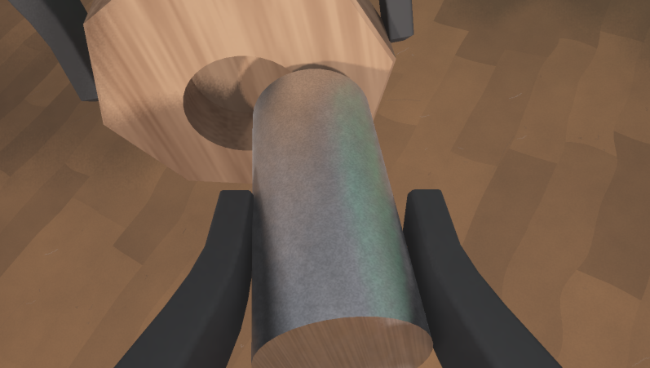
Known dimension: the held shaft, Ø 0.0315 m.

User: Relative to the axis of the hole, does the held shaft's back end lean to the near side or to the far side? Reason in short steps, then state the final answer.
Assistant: If it were straight, the held shaft would be seen about 43° from end-on
It's seen about 40° from end-on
Its back end leans 43 - 40 = 3° to the near side, so its tip points to the far side
=> Near side
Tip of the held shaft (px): x=311, y=118
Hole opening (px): x=246, y=107
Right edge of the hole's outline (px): x=308, y=105
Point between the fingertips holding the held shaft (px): x=330, y=212
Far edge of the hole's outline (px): x=252, y=150
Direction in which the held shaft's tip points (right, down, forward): [-0.10, -0.72, 0.69]
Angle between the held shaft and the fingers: 12°
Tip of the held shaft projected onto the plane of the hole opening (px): x=309, y=104
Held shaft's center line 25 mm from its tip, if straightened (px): x=320, y=190
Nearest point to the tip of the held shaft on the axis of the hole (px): x=246, y=122
